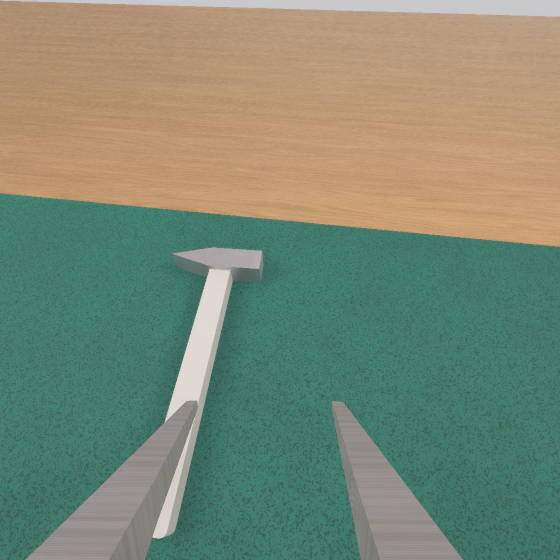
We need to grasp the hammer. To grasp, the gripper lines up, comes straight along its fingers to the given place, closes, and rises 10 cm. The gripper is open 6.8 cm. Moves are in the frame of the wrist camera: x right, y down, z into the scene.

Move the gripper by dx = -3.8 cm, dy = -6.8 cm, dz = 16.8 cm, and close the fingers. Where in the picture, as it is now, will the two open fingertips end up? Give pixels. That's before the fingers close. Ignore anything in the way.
(204, 274) and (268, 274)

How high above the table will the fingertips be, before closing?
0.8 cm

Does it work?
Yes

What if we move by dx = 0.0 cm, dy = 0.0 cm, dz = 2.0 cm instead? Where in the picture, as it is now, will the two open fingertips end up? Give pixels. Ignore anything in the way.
(207, 389) and (325, 390)

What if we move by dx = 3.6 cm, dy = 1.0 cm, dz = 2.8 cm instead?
(270, 401) and (384, 402)

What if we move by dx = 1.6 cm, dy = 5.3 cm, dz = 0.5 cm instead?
(230, 500) and (360, 501)

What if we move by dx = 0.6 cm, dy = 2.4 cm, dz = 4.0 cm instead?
(224, 415) and (330, 416)
